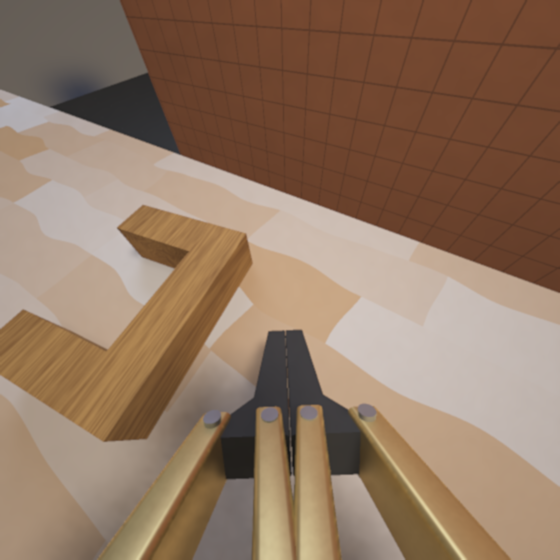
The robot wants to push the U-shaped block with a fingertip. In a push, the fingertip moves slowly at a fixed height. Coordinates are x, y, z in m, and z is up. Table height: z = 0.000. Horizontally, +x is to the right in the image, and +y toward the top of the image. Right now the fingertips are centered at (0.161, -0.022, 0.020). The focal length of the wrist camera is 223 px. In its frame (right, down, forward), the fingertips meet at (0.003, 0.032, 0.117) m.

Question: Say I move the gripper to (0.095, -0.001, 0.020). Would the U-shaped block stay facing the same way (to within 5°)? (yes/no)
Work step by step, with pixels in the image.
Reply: The push goes from (285, 341) to (172, 308).
In the image, it goes mostly left.
The center of mass is at (155, 302). Projected to the push's height, it's at (151, 299).
The push's line passes through the center of mass.
Pushing left, through the center of mass, slides it with almost no turn.
Answer: yes

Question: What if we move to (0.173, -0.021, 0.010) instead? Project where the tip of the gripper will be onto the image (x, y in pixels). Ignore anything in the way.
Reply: (307, 346)

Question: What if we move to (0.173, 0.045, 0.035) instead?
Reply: (302, 230)

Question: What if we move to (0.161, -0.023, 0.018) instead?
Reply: (285, 346)

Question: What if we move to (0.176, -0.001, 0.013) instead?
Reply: (310, 310)
